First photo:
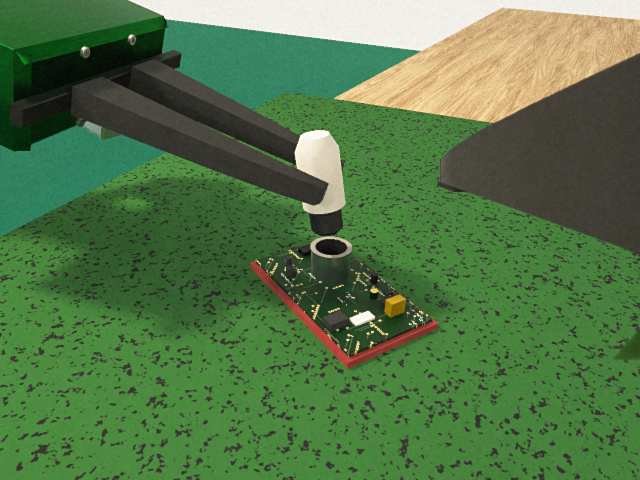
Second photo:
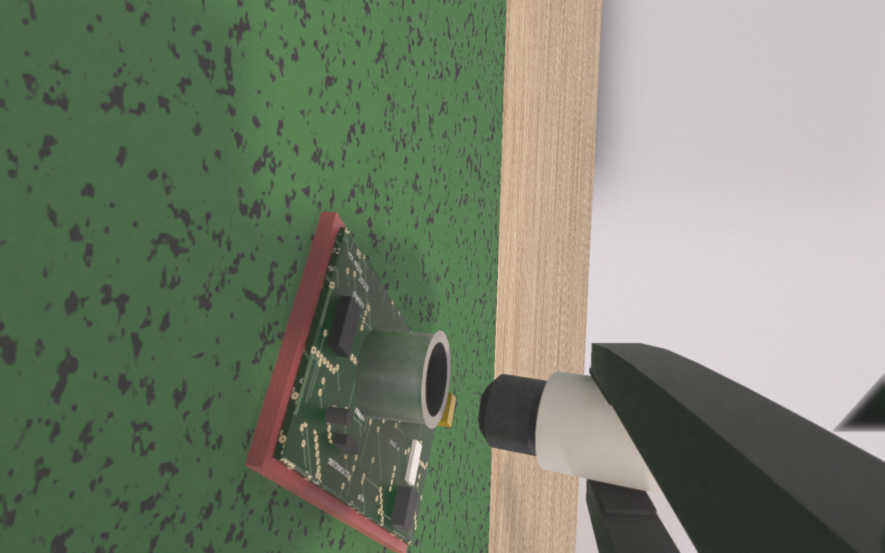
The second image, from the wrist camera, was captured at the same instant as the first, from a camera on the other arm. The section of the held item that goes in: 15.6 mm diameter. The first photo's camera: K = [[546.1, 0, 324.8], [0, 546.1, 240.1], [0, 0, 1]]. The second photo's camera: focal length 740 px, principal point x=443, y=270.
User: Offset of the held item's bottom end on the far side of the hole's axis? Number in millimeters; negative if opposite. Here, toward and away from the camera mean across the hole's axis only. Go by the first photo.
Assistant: -4.9

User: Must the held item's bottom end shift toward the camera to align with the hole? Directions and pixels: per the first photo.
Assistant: No

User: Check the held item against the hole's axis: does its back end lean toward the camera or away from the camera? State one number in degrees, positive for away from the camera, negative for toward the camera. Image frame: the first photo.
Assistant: +2

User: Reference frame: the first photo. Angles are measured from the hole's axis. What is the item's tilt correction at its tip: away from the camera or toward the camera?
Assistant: The tip needs 2° away from the camera.

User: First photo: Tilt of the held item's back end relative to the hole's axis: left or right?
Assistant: Left

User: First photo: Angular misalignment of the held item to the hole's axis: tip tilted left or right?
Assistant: Right
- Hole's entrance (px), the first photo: x=331, y=246
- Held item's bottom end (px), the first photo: x=327, y=231
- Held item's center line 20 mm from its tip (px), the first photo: x=322, y=193
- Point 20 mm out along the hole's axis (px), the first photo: x=332, y=211
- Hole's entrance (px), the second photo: x=436, y=379
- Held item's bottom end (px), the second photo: x=488, y=408
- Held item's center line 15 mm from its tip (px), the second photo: x=556, y=420
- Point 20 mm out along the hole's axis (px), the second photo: x=527, y=387
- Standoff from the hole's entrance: 11.8 mm
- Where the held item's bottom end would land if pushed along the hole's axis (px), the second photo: x=435, y=403
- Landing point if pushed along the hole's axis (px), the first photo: x=326, y=251

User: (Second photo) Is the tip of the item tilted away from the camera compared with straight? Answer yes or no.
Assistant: yes

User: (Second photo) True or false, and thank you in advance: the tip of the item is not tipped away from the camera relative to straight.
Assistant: False

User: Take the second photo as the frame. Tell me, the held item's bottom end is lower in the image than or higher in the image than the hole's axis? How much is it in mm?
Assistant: 5.2 mm lower

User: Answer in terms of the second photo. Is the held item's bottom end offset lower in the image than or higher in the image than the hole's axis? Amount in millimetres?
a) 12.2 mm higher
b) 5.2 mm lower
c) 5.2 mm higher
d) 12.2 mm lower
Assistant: b
